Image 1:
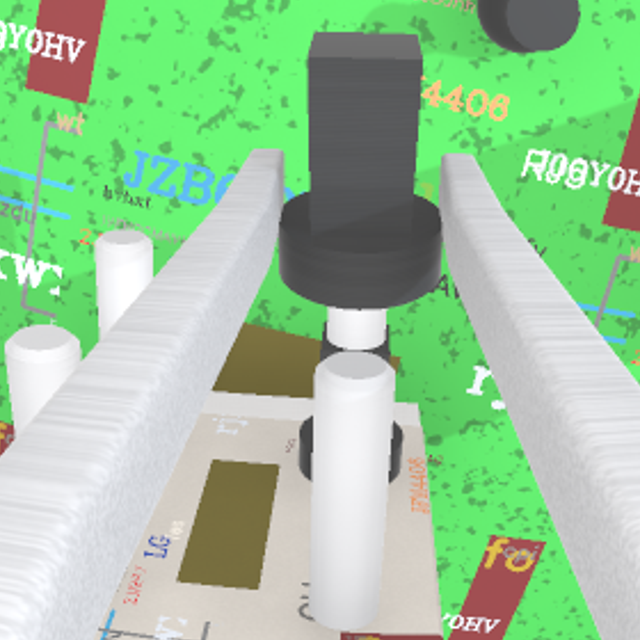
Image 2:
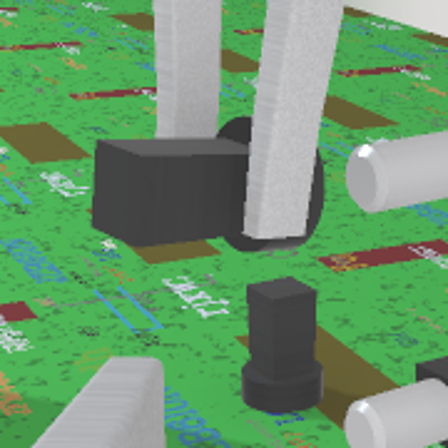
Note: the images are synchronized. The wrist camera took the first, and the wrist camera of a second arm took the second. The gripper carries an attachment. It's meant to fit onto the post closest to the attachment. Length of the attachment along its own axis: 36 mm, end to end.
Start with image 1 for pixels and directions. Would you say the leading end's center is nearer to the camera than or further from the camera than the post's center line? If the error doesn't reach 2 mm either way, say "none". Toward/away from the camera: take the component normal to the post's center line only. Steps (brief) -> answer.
Image 1: leading end at (359, 270), post at (355, 364)
Image 2: leading end at (285, 182), post at (360, 180)
Let g be the gap along the axis, d the offset away from image 1's camera, and s the offset to the right in image 1
s ≈ -0.1 mm
In image 1 it looks 14.9 mm out along the axis: 0.89 g + 0.46 d = 14.9
In image 2 it looks -2.3 mm across the axis (down is positive): 0.95 d - 0.33 s = -2.3
Solving: g = 18.0 mm, d = -2.5 mm
Answer: Nearer

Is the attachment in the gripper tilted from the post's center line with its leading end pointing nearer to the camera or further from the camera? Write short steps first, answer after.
If it were straight, the attachment would be seen about 69° from end-on
It's seen about 62° from end-on
Its tail end leans 69 - 62 = 7° nearer to the camera, so its leading end points further from the camera
Answer: Further

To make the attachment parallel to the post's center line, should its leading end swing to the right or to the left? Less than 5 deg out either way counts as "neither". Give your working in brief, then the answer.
Leading end at (359, 270)
30 mm back along its center line: (364, 86)
If it were straight, that would be at (368, 82)
The difference has a component of 4.1 px to the left
At about 6.79 px/mm, that's 4.1 / 6.79 = 0.6 mm
Its tail end leans asin(0.6 / 30) = 1° that way, so its leading end points to the right
Answer: neither
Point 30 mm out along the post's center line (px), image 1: (364, 193)
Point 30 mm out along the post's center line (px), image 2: (231, 205)
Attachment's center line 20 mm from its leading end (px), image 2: (195, 187)
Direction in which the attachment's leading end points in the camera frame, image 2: [0.75, -0.07, 0.66]
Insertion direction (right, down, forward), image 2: [0.77, -0.17, 0.61]
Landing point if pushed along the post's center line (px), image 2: (361, 168)
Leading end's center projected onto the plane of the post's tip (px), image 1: (354, 371)

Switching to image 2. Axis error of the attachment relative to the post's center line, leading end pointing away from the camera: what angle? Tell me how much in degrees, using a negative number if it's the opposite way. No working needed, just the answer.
3

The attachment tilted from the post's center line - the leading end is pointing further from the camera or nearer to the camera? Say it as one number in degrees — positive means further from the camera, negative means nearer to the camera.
3
